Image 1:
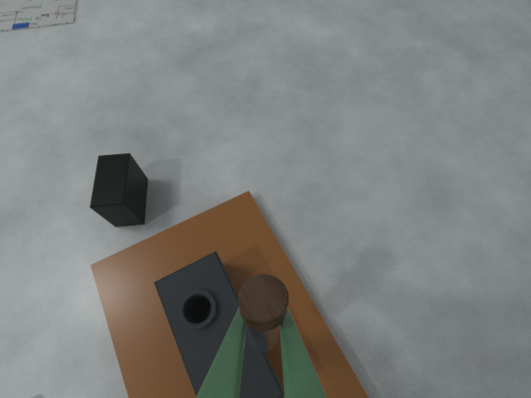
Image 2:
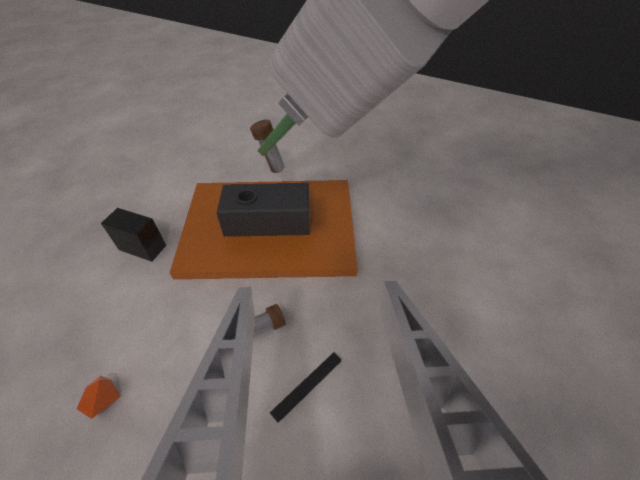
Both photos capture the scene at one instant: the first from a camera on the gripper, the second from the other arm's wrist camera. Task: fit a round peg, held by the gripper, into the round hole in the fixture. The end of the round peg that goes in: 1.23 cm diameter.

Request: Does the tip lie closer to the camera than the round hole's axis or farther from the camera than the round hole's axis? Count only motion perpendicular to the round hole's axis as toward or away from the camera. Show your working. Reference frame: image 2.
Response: Image 2: tip at [278, 169], round hole at [246, 195]
Image 1: tip at [262, 337], round hole at [197, 308]
Let g be the gap along the axis, d the offset away from image 2's camera, and s the offset to the right in image 2
s ≈ 28.8 mm
In image 2 it looks 15.5 mm out along the axis: 0.76 g + 0.65 d - 0.04 s = 15.5
In image 1 it looks -0.9 mm across the axis (down is positive): -0.88 d + 0.47 s = -0.9
Solving: g = 7.9 mm, d = 16.4 mm
Answer: Farther

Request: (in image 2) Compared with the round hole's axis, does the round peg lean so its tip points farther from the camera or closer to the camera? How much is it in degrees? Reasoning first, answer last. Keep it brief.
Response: Tip at [278, 169]
30 mm back along its center line: [264, 136]
If it were straight, that would be at [274, 137]
The difference has a component of 4.3 px farther from the camera
At about 0.74 px/mm, that's 4.3 / 0.74 = 5.8 mm
Its back end leans asin(5.8 / 30) = 11° that way, so its tip points closer to the camera
Answer: 11° closer

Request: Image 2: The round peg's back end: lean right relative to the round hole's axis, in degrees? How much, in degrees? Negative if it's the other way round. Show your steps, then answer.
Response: Tip at [278, 169]
30 mm back along its center line: [264, 136]
If it were straight, that would be at [274, 137]
The difference has a component of 9.3 px left
At about 1.32 px/mm, that's 9.3 / 1.32 = 7.0 mm
Its back end leans asin(7.0 / 30) = 13° that way, so its tip points right
Answer: -13
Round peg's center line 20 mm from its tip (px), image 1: [263, 319]
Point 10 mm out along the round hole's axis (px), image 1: [192, 306]
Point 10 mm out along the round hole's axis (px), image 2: [244, 185]
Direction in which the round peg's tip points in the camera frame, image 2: [0.29, 0.72, 0.63]
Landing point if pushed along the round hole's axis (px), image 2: [279, 177]
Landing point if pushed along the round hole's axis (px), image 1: [262, 337]
